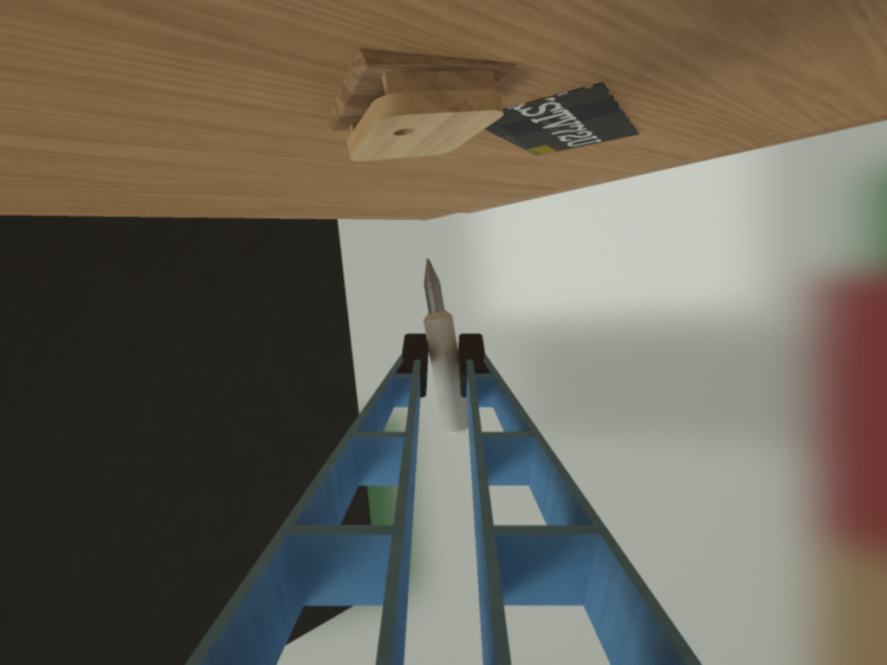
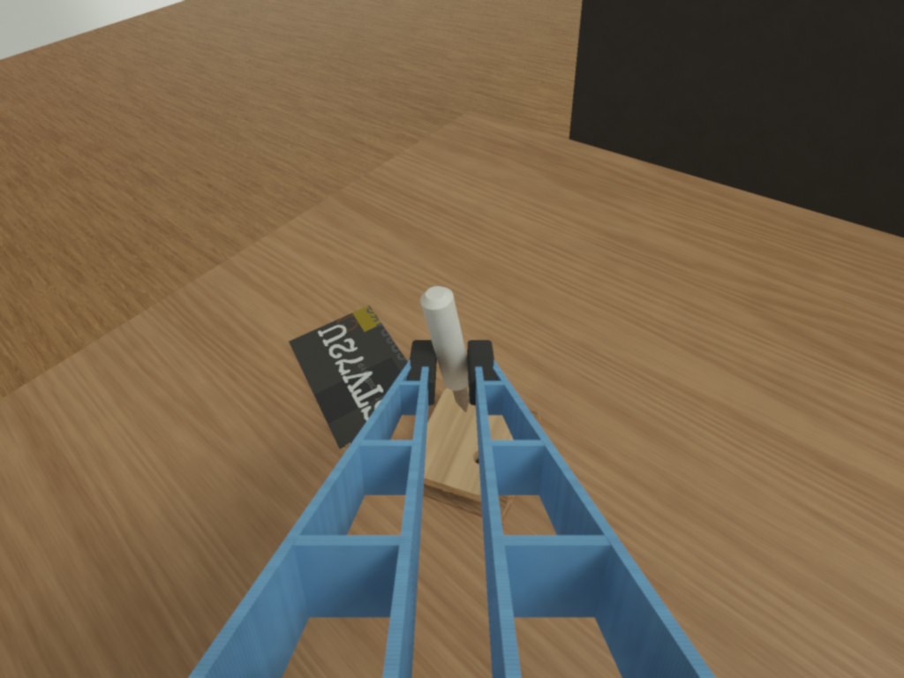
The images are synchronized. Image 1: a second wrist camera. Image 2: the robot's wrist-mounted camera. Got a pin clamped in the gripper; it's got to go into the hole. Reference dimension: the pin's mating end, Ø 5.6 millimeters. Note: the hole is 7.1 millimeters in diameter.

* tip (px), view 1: [427, 258]
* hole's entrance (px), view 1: [404, 132]
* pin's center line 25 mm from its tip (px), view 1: [440, 331]
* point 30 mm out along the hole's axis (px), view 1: [419, 224]
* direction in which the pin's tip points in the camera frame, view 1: [-0.17, -0.98, -0.15]
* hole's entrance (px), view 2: [480, 457]
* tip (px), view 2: [465, 411]
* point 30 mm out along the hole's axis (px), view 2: [471, 419]
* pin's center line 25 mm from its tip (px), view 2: [455, 370]
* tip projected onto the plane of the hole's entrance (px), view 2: [479, 464]
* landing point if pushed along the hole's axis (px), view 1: [405, 128]
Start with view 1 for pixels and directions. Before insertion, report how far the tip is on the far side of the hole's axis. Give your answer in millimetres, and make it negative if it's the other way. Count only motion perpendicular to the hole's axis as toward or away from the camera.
-3.9
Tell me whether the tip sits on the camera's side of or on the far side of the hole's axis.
camera's side
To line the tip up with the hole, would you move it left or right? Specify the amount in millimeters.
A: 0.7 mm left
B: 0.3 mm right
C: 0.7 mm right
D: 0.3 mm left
A
